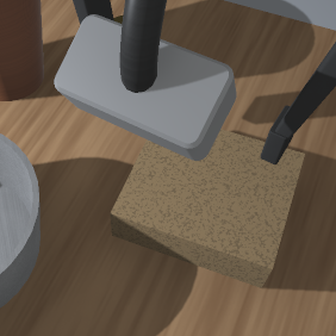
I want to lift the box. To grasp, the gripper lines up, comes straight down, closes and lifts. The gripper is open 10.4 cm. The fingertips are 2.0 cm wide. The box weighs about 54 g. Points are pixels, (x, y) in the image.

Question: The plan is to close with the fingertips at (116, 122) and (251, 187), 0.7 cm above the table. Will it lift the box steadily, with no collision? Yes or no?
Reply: No
